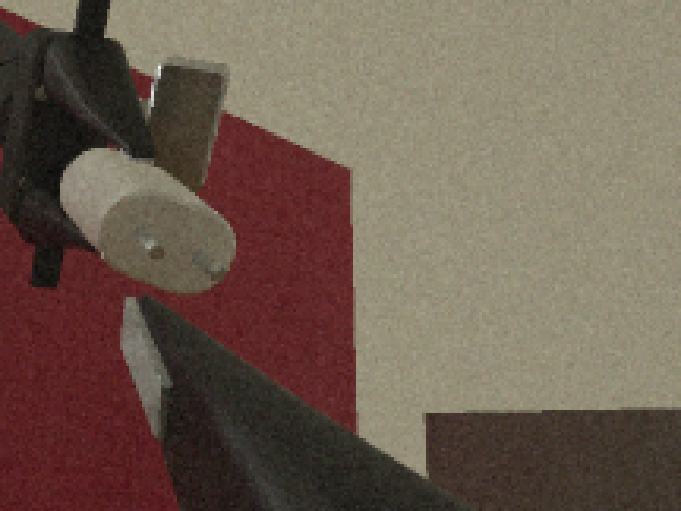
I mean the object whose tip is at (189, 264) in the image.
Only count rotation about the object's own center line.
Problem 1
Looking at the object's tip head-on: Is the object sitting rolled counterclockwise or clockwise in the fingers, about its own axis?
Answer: Clockwise

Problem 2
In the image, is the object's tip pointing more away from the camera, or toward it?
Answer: Toward
